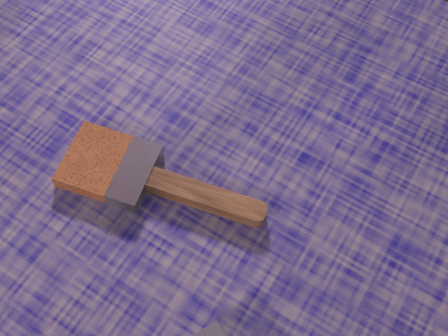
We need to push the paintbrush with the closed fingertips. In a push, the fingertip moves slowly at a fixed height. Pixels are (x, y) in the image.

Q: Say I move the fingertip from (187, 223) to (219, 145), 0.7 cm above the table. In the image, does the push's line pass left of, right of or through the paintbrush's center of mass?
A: Right of it

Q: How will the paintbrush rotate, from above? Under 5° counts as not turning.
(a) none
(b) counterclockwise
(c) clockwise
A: b
